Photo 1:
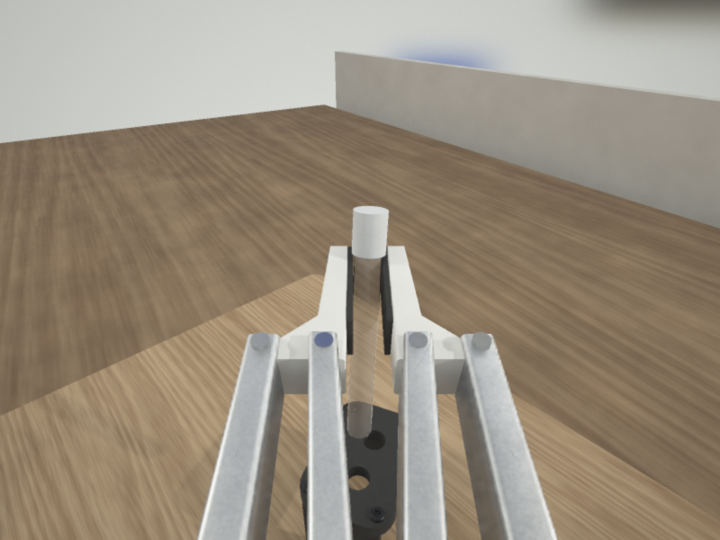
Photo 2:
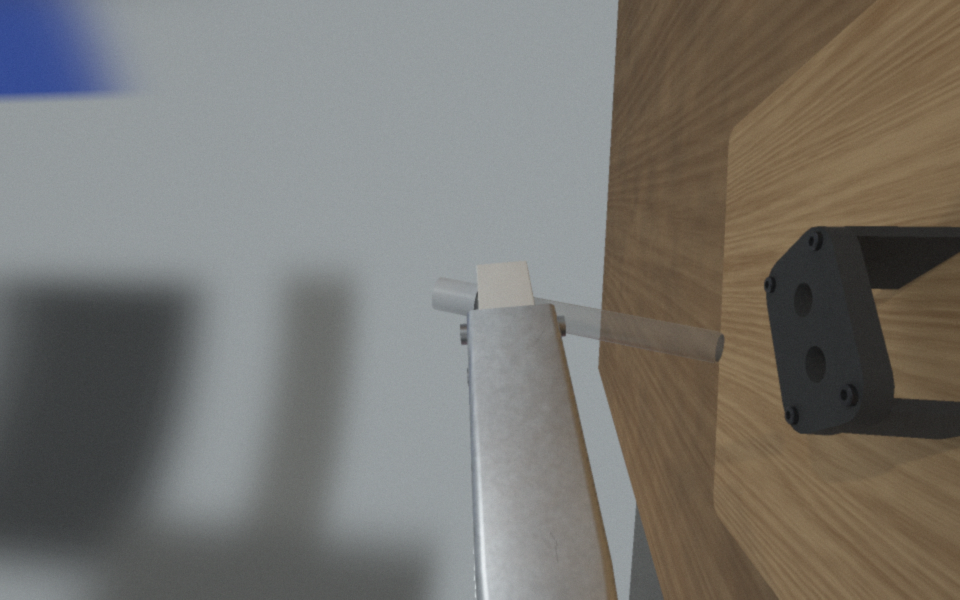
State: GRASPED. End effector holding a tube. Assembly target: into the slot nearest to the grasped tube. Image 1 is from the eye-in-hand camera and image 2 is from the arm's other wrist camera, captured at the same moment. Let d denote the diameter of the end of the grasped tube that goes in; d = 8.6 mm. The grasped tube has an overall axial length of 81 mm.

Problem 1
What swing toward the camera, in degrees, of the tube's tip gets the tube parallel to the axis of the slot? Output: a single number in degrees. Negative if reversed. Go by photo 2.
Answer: -5

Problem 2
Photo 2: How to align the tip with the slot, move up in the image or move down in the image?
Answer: down

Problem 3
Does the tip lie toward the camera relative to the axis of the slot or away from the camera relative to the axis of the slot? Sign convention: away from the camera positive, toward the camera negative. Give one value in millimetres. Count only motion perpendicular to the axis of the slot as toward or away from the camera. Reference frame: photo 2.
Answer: 2.1

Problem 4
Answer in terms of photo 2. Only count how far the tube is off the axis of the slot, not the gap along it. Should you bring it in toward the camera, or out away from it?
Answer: In toward the camera

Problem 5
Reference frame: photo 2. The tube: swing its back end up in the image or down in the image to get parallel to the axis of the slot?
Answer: down

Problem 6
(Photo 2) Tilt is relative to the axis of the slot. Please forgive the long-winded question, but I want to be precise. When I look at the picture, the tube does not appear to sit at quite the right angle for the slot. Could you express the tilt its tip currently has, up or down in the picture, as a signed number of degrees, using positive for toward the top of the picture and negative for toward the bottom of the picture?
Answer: -9°
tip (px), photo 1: x=358, y=430
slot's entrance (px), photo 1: x=357, y=477
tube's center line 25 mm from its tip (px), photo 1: x=362, y=372
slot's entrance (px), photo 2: x=815, y=364
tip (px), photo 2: x=719, y=347
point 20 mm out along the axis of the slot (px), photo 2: x=732, y=360
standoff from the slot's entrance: 22.4 mm
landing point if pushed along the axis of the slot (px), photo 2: x=810, y=352
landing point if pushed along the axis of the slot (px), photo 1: x=358, y=468

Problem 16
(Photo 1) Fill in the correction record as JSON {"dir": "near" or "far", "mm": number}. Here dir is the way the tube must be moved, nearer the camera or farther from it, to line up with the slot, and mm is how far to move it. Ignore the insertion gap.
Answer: {"dir": "near", "mm": 3.8}

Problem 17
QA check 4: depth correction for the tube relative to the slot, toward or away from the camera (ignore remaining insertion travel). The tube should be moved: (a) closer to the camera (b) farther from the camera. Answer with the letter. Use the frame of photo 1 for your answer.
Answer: a
